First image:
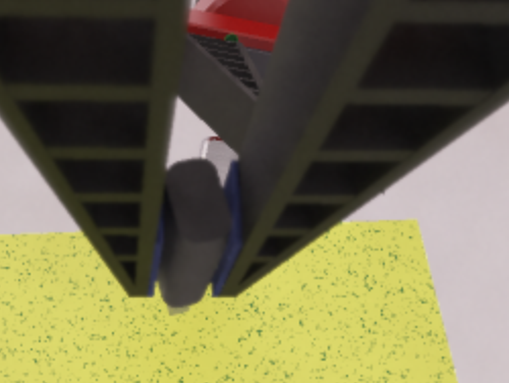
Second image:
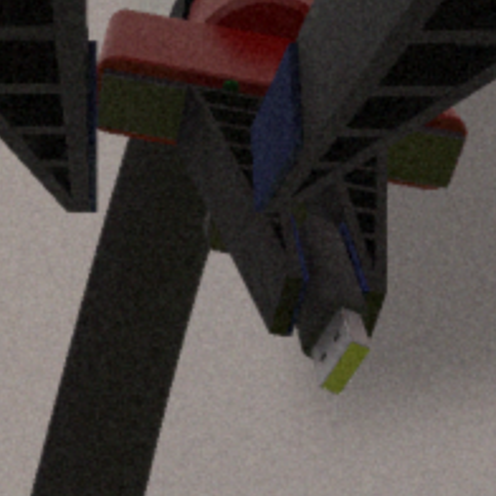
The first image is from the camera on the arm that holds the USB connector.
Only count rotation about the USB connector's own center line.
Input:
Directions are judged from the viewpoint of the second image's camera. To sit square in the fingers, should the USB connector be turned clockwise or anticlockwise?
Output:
anticlockwise
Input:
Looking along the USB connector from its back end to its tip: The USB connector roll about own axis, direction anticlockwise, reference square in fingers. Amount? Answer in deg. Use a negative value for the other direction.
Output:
14
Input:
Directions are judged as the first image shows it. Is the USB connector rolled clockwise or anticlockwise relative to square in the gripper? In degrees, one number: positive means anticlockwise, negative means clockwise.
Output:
14
